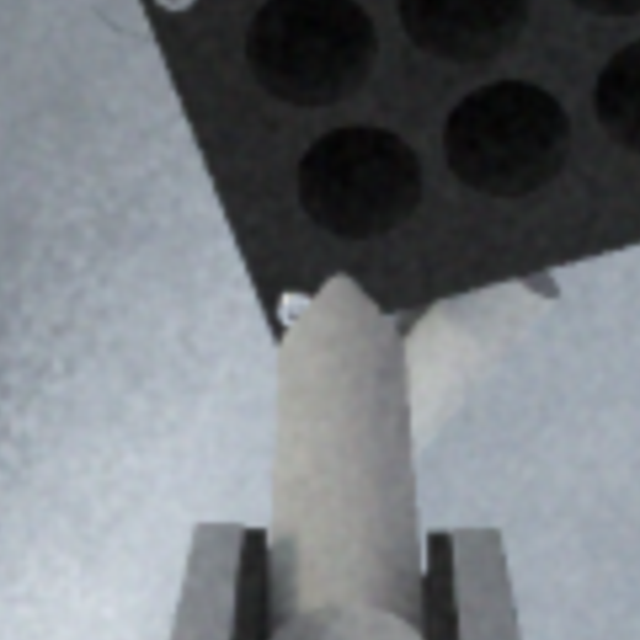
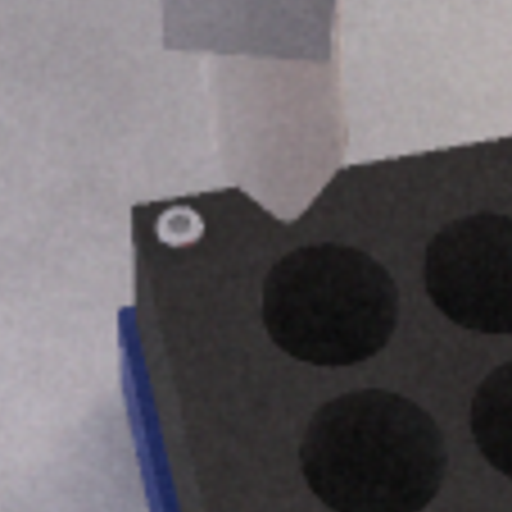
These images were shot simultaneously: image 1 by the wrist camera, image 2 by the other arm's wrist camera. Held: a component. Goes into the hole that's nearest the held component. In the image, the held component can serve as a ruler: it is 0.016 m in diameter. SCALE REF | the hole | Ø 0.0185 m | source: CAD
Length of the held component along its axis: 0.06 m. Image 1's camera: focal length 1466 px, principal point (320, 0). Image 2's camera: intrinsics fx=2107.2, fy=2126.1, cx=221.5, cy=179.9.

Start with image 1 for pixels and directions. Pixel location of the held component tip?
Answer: (340, 287)

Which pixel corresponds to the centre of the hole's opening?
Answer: (359, 182)

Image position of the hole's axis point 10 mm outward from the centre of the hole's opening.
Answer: (361, 216)

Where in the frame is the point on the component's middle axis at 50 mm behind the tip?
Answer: (345, 582)

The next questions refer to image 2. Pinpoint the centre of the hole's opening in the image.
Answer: (329, 303)

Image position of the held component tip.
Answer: (287, 207)

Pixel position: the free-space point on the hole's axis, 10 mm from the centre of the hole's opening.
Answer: (334, 264)

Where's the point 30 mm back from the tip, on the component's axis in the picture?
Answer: (272, 61)

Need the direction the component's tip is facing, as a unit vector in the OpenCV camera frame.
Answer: [0.08, 0.55, 0.83]

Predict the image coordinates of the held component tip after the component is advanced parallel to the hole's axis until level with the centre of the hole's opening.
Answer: (281, 280)

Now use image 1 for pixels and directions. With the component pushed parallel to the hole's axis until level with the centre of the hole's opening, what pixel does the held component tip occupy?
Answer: (339, 222)

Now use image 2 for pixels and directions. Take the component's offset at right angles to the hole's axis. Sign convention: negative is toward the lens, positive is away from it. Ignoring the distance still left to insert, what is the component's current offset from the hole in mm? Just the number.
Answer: 2.8

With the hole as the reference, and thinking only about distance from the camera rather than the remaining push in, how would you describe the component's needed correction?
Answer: Closer to the camera

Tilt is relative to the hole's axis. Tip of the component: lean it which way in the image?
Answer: Left

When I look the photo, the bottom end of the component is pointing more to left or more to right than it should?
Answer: right
